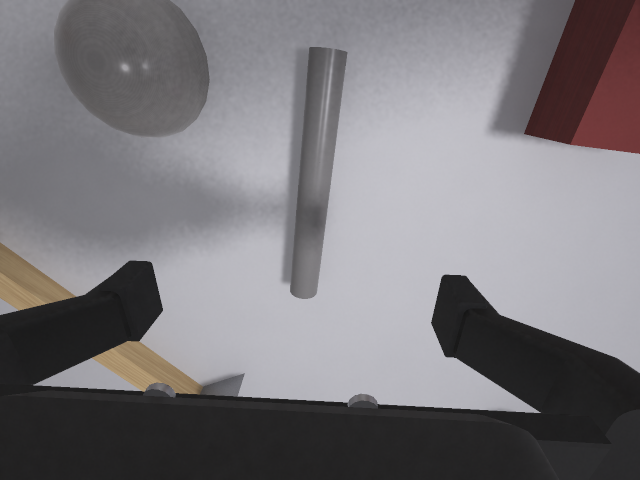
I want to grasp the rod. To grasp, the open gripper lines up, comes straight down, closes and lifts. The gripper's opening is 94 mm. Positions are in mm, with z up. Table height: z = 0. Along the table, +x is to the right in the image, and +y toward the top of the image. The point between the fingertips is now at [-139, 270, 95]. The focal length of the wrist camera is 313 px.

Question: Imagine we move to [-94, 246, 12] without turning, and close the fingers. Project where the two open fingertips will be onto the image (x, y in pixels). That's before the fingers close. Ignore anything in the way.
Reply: [308, 244] and [463, 251]

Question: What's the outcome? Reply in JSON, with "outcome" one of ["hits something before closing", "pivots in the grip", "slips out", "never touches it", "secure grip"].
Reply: {"outcome": "hits something before closing"}
